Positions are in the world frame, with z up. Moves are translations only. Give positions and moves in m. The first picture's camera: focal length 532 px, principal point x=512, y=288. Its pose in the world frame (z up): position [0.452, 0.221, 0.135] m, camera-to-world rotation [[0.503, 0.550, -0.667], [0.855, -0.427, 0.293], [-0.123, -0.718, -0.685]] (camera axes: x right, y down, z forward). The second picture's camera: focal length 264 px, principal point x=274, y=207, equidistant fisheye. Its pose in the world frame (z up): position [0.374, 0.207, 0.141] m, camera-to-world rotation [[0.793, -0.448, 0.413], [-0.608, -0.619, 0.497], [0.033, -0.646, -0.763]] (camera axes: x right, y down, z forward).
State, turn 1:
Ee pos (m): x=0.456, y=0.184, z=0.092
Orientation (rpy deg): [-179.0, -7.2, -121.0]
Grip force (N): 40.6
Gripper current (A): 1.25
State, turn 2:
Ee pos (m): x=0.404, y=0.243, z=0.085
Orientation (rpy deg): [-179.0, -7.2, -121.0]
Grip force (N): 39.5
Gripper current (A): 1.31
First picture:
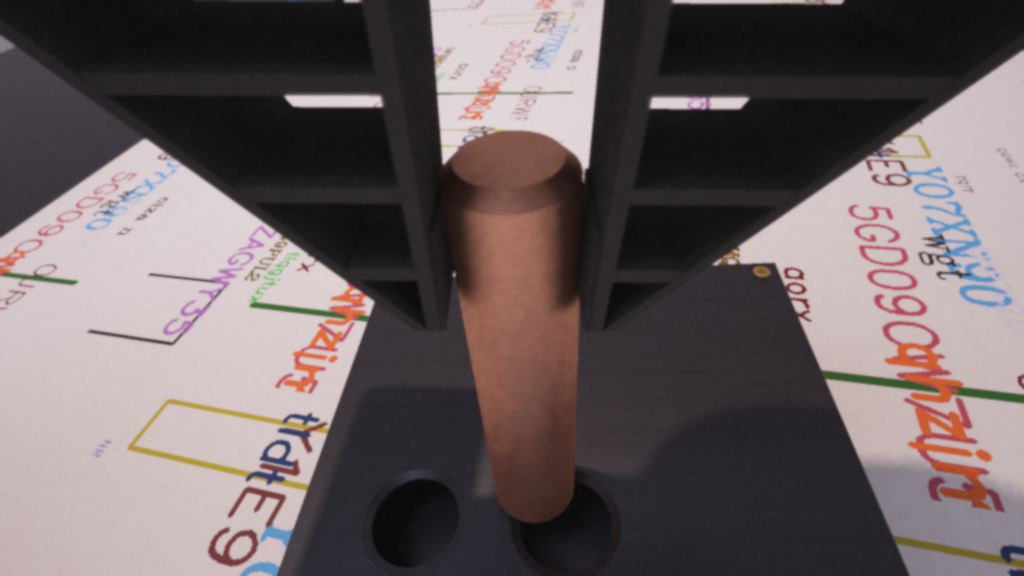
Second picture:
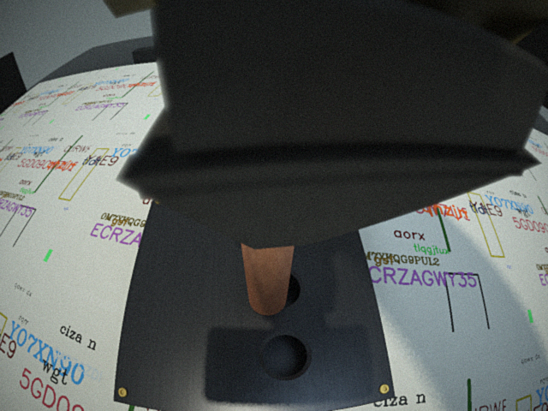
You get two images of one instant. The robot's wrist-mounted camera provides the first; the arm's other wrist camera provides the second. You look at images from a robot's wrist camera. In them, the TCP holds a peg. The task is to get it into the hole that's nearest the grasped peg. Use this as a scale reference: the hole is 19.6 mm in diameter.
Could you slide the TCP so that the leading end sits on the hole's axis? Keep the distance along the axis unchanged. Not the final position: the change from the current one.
x=0.009, y=0.002, z=0.000
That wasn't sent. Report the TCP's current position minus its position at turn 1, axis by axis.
x=-0.052, y=0.059, z=-0.007
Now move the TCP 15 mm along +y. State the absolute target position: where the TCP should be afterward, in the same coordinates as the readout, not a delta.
x=0.404, y=0.258, z=0.085
